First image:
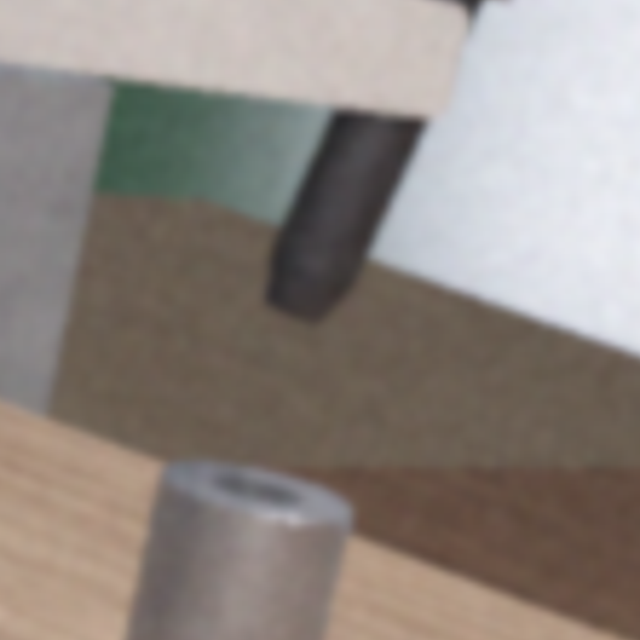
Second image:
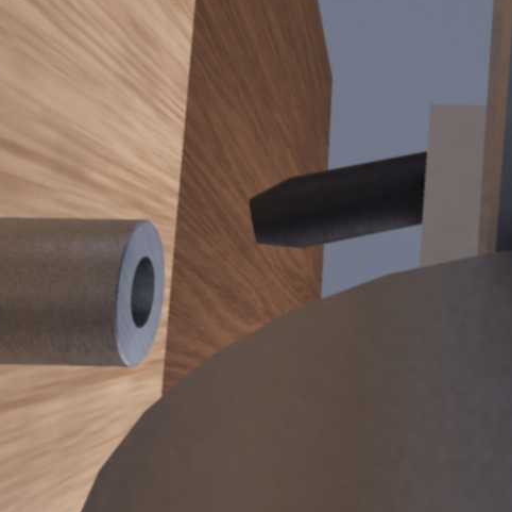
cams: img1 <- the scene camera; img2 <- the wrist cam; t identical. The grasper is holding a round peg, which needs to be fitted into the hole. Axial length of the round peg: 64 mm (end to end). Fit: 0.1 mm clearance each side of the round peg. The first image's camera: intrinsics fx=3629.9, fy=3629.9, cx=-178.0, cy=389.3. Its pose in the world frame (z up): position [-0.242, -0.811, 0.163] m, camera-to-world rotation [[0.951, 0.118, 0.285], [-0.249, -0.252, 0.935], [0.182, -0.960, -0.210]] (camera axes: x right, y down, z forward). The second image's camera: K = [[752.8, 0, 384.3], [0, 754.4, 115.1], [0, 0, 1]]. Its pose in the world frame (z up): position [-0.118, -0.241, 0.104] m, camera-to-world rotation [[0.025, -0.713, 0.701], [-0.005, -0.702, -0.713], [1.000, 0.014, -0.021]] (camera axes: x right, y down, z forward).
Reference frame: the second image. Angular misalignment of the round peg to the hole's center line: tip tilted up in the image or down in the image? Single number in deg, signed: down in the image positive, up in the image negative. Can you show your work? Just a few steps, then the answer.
Tip at [253, 221]
30 mm back along its center line: [414, 189]
If it were straight, that would be at [419, 224]
The difference has a component of 35.9 px up in the image
At about 5.52 px/mm, that's 35.9 / 5.52 = 6.5 mm
Its back end leans asin(6.5 / 30) = 13° that way, so its tip points down in the image
Final answer: 13
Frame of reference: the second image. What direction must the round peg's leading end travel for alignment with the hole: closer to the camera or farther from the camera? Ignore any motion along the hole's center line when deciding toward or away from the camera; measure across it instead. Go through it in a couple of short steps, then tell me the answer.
The second image: tip at [253, 221], hole at [143, 291]
The first image: tip at [290, 315], hole at [256, 489]
Let g be the gap along the axis, d the offset away from the second image's camera, and s the offset downward in the second image
s ≈ -13.1 mm
In the second image it looks 17.8 mm out along the axis: 0.95 g + 0.31 d + 0.01 s = 17.8
In the first image it looks -0.5 mm across the axis (right is positive): 0.85 d - 0.53 s = -0.5
Solving: g = 21.7 mm, d = -8.8 mm
Final answer: Farther
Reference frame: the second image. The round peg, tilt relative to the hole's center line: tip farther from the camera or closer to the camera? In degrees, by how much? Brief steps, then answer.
If it were straight, the round peg would be seen about 79° from end-on
It's seen about 86° from end-on
Its back end leans 86 - 79 = 7° farther from the camera, so its tip points closer to the camera
Final answer: Closer, 7°
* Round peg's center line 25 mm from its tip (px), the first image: [365, 151]
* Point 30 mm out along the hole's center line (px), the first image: [302, 277]
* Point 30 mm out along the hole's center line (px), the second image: [301, 294]
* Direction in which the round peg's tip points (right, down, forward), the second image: [-0.98, 0.18, -0.13]
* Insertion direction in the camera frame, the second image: [-1.00, -0.01, 0.02]
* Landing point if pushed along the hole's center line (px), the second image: [132, 219]
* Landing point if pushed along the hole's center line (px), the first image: [258, 465]
